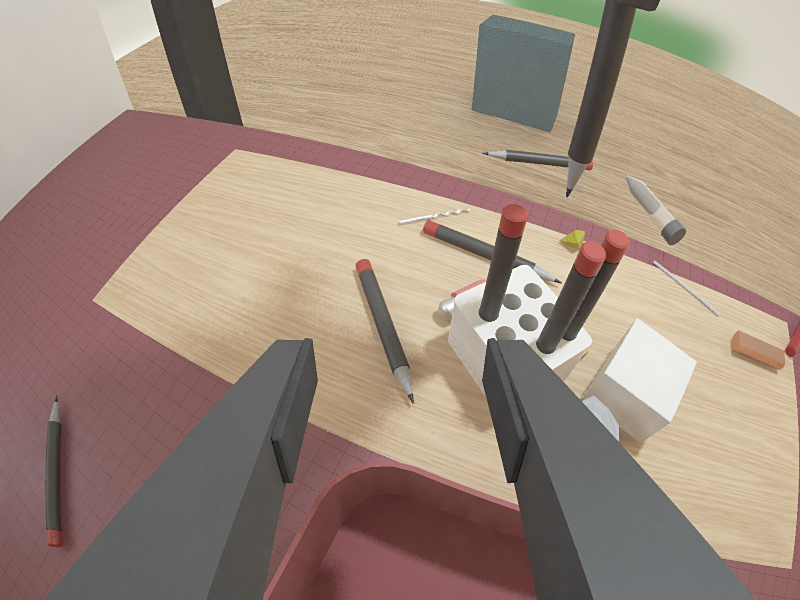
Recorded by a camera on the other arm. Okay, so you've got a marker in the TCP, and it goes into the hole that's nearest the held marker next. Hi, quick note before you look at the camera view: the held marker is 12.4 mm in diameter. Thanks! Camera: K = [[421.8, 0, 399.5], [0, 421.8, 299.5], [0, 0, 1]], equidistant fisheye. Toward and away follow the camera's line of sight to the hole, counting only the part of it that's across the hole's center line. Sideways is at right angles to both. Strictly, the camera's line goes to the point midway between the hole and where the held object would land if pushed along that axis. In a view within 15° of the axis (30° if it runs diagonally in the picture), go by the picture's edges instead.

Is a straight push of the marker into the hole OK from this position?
Yes. It's lined up and straight, so slide it straight in.

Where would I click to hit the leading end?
[567, 196]

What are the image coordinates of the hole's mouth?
[533, 290]

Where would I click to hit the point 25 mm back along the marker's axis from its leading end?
[579, 157]

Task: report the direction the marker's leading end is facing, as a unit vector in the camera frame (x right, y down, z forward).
[0.01, 0.58, 0.81]

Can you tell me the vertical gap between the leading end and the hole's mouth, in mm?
80.3

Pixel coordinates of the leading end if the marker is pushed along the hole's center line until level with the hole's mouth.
[533, 290]

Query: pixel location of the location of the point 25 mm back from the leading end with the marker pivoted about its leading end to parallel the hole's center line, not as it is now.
[579, 157]
